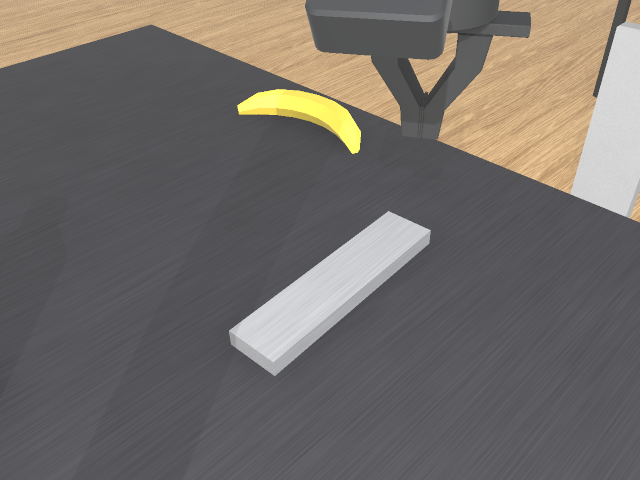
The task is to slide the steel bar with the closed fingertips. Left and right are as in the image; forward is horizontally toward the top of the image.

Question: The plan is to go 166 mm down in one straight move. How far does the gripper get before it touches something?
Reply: About 145 mm
